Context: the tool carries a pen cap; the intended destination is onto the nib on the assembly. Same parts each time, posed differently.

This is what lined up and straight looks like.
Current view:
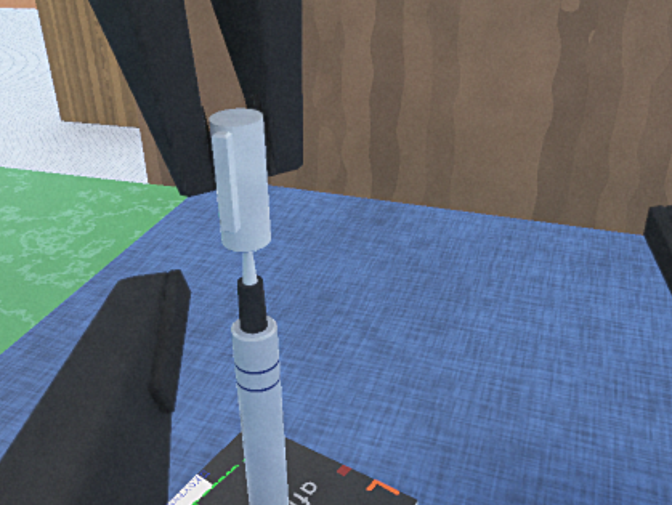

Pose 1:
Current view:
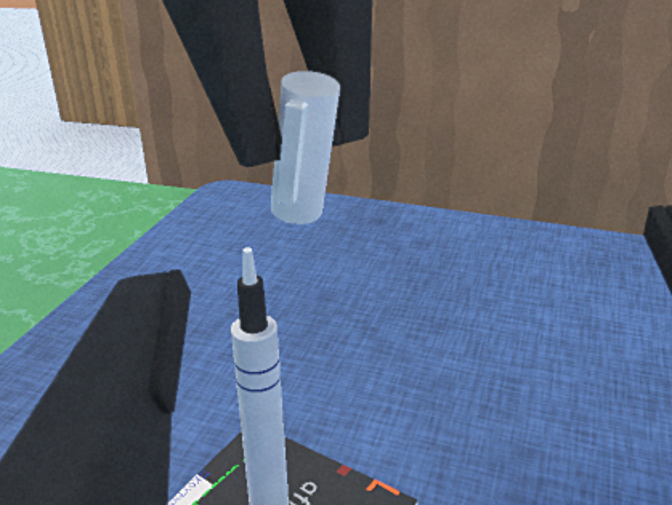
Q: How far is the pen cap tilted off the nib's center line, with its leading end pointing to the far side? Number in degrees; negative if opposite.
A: 9
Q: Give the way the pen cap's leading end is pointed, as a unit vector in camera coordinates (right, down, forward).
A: [-0.10, 0.79, 0.61]

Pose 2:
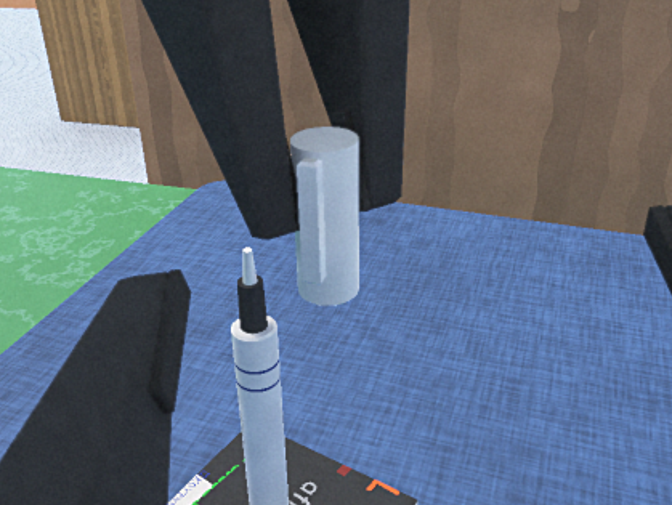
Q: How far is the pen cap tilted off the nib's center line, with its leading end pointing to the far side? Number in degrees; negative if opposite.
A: 0
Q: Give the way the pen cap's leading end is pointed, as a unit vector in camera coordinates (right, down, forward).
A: [0.04, 0.87, 0.50]

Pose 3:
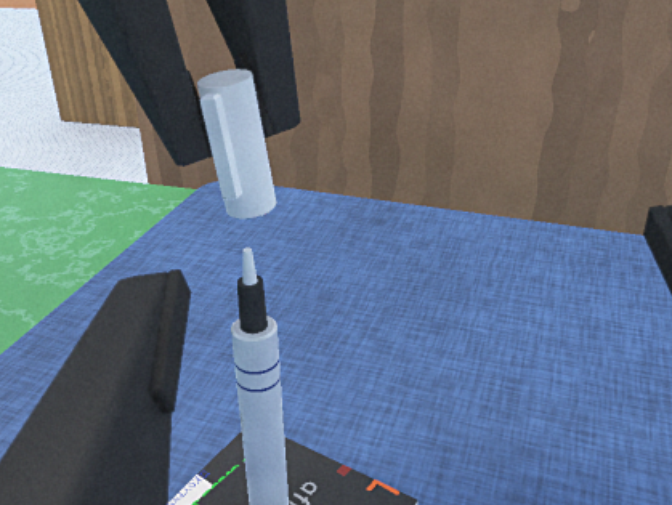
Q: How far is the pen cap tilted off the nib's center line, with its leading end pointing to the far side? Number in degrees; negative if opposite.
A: 0
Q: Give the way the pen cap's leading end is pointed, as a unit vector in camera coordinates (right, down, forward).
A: [0.15, 0.85, 0.50]

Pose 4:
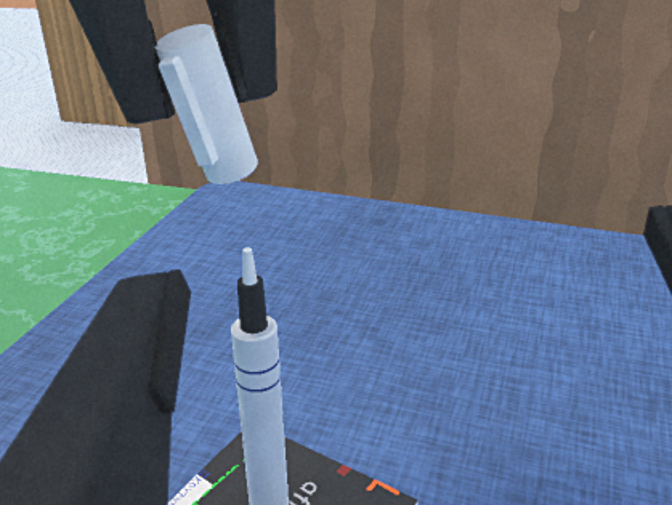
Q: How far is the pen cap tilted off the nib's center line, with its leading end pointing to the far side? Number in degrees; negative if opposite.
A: 6
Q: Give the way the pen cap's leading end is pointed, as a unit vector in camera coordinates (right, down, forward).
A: [0.25, 0.77, 0.58]

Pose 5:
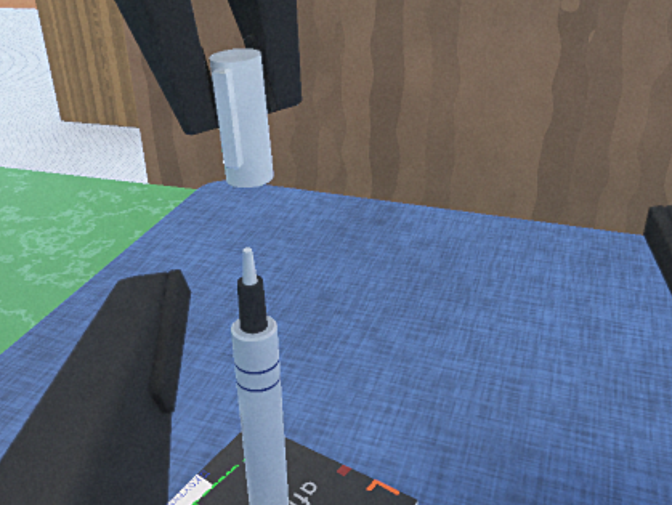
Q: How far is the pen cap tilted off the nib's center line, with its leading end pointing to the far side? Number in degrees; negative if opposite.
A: 0
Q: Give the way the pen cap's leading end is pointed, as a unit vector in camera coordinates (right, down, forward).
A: [0.08, 0.87, 0.49]

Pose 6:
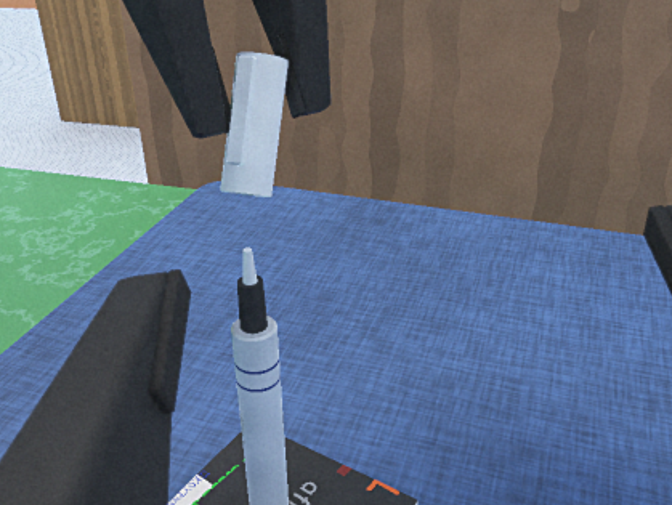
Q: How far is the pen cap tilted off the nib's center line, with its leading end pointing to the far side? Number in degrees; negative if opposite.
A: -24
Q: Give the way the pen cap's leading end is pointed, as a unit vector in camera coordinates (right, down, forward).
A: [-0.13, 0.99, 0.08]

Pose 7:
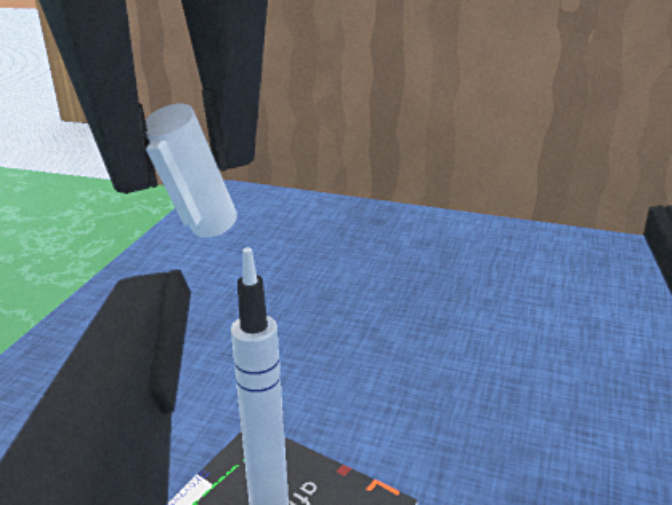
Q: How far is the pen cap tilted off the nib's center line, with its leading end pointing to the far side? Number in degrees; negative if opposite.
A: 12
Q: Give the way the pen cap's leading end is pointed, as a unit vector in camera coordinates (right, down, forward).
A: [0.25, 0.70, 0.67]
